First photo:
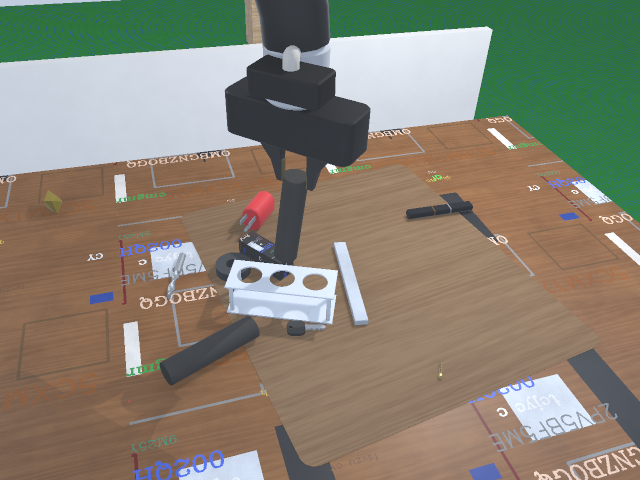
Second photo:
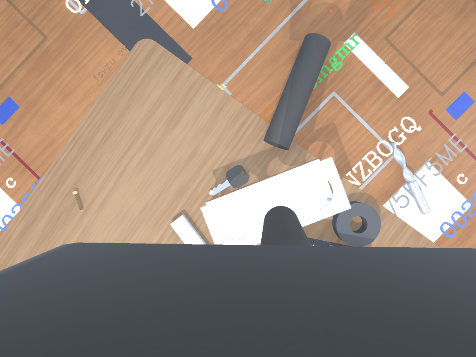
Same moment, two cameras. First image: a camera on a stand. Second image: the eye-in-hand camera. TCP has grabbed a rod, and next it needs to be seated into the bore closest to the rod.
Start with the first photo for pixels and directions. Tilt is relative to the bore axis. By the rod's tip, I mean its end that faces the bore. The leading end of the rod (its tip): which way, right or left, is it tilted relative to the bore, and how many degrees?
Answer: Left, 6°
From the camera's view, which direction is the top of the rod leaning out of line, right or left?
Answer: Right
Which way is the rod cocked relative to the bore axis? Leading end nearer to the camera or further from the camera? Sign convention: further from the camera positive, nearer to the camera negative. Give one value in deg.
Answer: 2
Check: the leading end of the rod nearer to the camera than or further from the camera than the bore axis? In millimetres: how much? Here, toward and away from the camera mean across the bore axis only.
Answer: 6 mm further
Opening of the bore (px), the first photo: (282, 278)
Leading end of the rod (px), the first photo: (285, 254)
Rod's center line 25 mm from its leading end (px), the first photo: (287, 237)
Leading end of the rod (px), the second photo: (280, 222)
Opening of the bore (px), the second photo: (276, 208)
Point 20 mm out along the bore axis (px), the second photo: (279, 211)
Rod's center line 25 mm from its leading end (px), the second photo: (282, 230)
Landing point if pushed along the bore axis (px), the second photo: (275, 216)
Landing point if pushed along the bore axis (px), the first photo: (285, 274)
